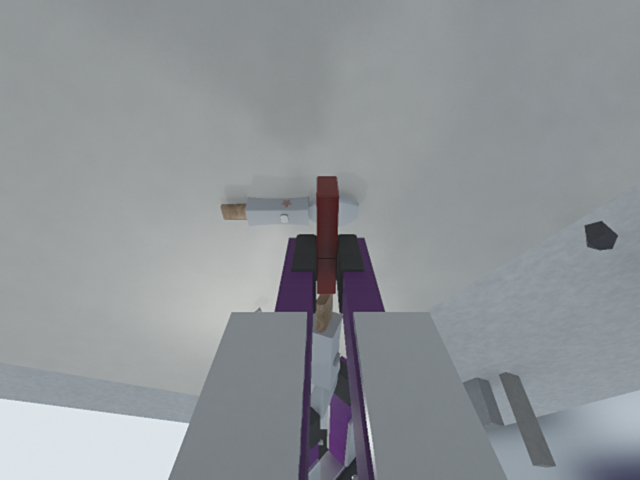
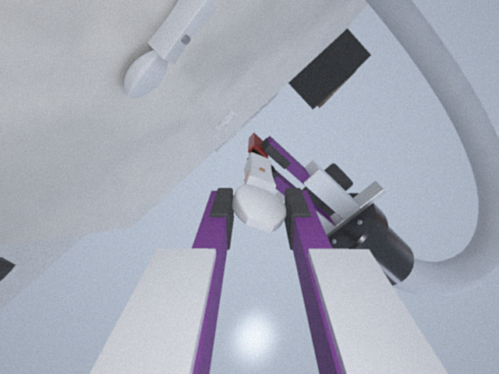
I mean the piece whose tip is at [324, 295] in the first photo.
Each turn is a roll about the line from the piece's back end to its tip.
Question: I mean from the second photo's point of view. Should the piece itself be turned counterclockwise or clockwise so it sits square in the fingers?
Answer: counterclockwise
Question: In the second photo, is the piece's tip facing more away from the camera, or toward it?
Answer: away
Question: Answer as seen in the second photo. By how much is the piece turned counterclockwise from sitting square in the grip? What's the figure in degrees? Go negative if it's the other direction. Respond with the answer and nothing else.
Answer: -22
